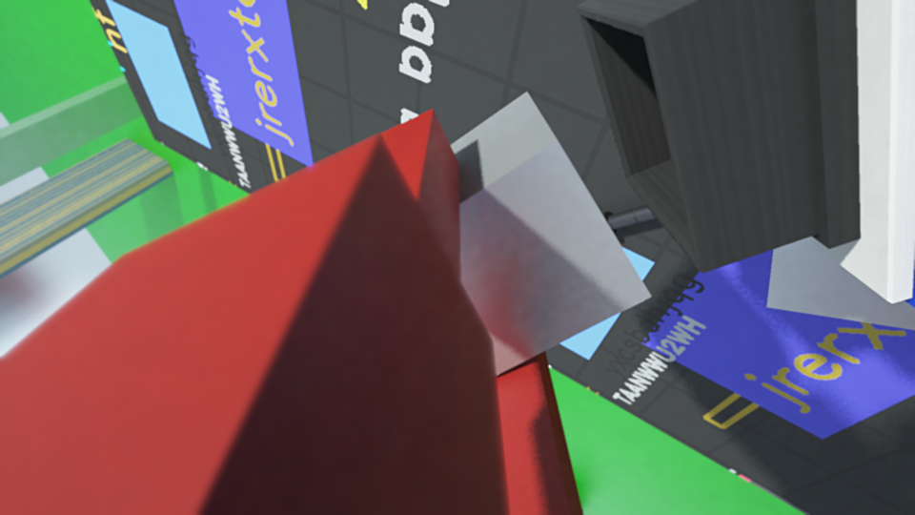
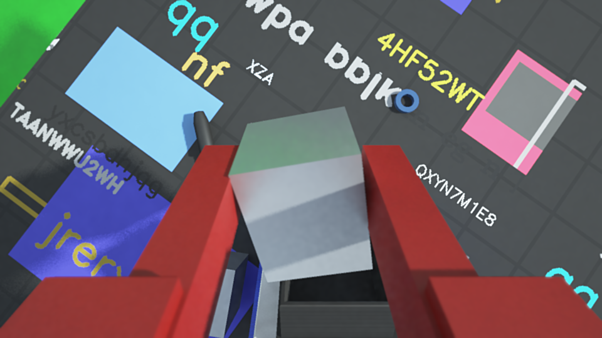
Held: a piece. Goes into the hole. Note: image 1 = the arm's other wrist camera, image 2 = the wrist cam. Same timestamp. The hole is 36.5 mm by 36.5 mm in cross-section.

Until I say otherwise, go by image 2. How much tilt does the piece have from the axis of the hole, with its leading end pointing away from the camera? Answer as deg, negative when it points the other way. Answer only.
2

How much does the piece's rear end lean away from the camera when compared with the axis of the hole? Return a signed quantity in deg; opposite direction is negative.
-2

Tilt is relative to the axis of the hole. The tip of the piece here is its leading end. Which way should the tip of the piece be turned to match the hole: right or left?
Left

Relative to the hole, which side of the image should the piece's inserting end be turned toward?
Left

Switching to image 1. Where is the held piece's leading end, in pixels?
[584, 185]

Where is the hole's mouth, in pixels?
[632, 128]

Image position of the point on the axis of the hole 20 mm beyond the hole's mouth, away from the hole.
[531, 170]

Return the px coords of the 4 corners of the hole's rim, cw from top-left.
[582, 19], [642, 42], [691, 254], [626, 177]

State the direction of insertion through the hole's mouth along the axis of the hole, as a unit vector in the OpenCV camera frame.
[0.91, -0.35, -0.22]

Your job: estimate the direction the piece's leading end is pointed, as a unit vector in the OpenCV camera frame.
[0.82, -0.50, -0.30]

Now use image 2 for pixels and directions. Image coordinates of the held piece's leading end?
[316, 238]

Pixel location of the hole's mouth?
[334, 260]

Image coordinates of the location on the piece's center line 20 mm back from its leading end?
[307, 196]

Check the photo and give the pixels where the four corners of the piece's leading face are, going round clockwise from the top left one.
[274, 215], [356, 203], [372, 269], [267, 282]

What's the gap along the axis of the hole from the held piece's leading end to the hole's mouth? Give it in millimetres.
11 mm

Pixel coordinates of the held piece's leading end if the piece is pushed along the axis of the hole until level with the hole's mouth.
[316, 259]

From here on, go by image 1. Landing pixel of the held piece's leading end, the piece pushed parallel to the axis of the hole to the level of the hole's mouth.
[641, 162]

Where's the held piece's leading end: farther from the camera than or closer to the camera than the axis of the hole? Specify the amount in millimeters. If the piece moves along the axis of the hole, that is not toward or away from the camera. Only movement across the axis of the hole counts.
3 mm farther

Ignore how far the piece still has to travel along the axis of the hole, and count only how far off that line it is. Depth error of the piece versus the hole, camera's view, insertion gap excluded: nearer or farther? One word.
farther

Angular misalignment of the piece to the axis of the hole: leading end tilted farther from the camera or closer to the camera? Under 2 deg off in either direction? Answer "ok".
closer

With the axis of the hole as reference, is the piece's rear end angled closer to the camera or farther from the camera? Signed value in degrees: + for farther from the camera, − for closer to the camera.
4
